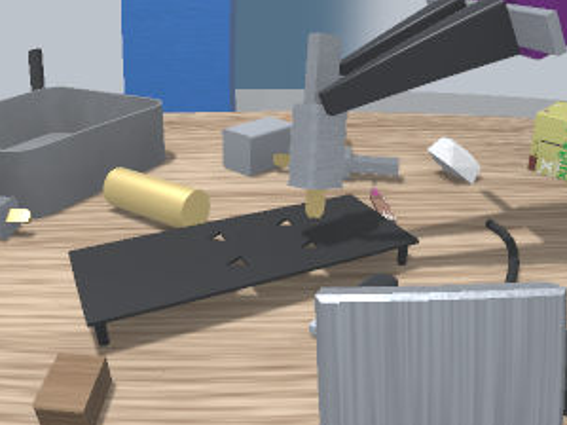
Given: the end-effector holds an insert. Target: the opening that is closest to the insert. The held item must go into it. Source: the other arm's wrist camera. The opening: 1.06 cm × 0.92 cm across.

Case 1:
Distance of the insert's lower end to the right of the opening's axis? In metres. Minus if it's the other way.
0.001
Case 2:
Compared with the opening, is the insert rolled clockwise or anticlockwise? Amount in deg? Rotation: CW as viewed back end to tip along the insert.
Hard to tell from this view: probably between 26.0° clockwise and 21.0° anticlockwise. I'd look again from closer, or from another side.
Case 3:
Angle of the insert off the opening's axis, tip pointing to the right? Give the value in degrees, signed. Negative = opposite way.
-1.9
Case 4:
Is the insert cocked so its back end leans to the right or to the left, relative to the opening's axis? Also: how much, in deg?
Right, 1.9°
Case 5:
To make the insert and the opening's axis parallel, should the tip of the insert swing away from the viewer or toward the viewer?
Away
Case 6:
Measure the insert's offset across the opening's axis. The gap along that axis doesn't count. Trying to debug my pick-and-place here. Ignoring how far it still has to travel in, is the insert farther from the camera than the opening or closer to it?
Farther
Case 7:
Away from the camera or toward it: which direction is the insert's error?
Away from the camera.
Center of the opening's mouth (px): (311, 244)
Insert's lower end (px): (313, 217)
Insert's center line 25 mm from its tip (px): (316, 165)
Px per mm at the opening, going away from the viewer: 1.0
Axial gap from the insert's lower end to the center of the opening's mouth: 0.010 m
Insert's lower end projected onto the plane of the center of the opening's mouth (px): (313, 236)
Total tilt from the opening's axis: 15.6°
